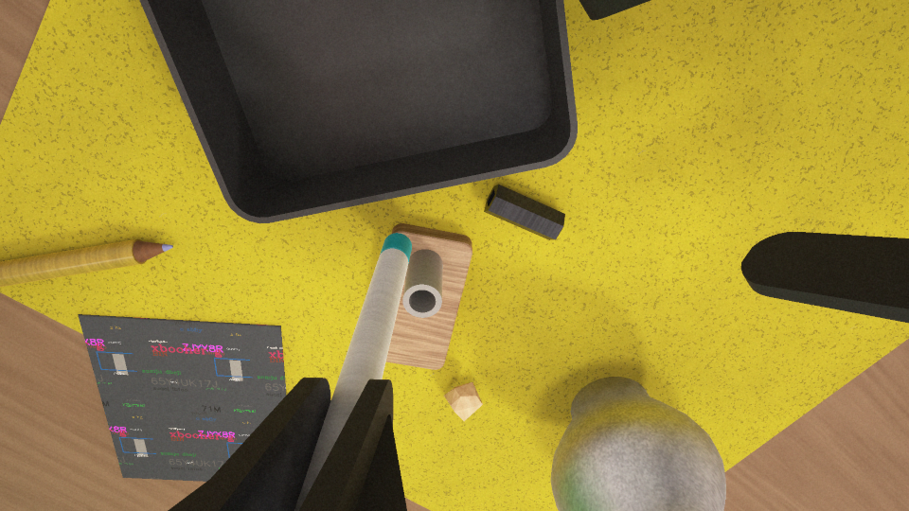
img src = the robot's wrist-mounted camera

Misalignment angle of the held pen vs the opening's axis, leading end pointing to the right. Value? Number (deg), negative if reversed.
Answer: 2
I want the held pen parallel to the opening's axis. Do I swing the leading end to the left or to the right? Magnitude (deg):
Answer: Left, 2°
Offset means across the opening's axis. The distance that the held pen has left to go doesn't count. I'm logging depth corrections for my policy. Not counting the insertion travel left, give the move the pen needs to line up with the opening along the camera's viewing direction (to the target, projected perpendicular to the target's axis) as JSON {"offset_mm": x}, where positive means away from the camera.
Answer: {"offset_mm": 29.0}
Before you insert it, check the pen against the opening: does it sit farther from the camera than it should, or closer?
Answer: Closer
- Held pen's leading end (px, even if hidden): (398, 244)
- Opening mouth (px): (422, 301)
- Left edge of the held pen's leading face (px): (386, 242)
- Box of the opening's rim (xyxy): [408, 289, 435, 312]
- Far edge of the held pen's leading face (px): (397, 254)
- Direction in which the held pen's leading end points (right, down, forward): [0.04, -0.46, 0.89]
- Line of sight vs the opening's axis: 32°
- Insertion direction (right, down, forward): [0.00, -0.46, 0.89]
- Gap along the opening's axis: 9.0 mm
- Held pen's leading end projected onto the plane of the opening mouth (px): (400, 234)
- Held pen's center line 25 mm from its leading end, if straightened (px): (392, 278)
